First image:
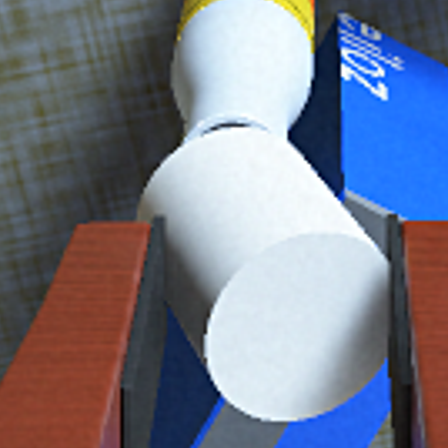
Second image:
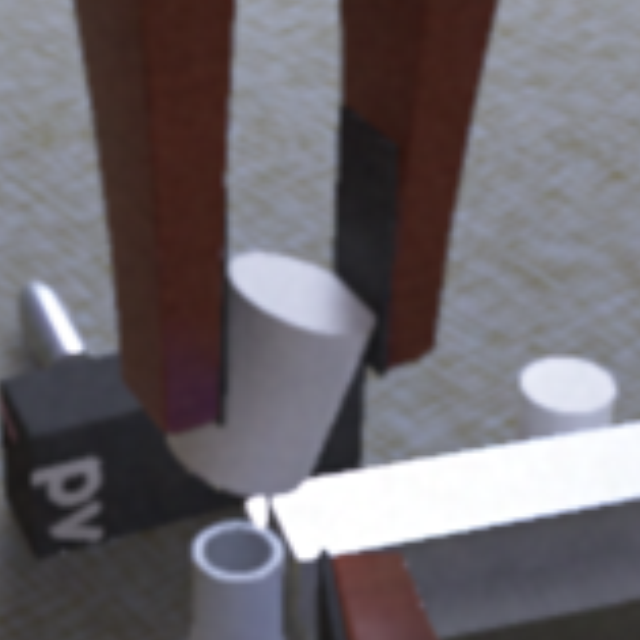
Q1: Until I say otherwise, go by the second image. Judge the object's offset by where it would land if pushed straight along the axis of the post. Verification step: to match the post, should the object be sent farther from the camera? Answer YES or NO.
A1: NO
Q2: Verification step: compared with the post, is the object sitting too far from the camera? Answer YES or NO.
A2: YES
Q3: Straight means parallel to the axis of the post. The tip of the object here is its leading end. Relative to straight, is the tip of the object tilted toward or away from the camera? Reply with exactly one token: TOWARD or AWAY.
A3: TOWARD
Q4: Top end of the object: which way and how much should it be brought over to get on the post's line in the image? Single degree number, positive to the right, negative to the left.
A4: -19°
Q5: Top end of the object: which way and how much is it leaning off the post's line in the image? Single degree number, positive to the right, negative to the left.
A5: 19°
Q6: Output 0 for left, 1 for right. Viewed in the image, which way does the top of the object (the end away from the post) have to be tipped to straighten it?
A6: 0
